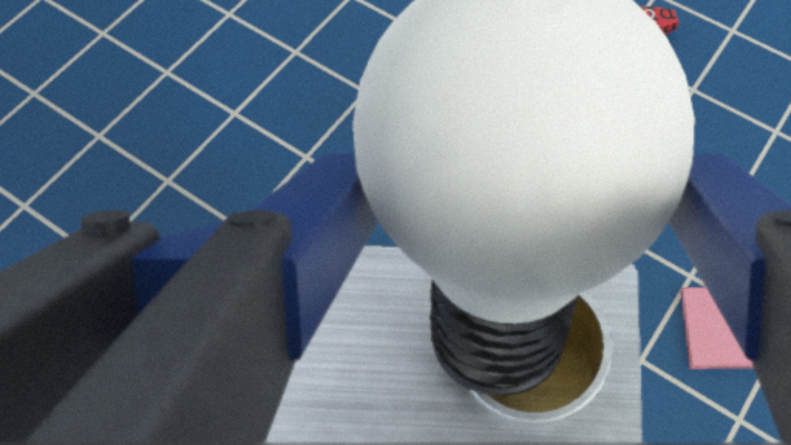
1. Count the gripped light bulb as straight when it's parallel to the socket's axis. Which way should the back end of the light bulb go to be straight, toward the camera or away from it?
Toward the camera, by 12°.

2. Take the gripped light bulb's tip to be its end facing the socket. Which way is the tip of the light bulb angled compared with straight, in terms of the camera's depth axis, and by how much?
Toward the camera, 12°

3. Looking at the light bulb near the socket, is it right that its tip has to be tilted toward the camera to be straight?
No

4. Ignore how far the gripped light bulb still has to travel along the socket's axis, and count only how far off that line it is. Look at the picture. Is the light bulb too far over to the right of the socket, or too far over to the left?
left

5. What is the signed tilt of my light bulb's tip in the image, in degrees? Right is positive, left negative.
-4°

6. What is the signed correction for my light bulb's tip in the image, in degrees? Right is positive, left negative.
4°
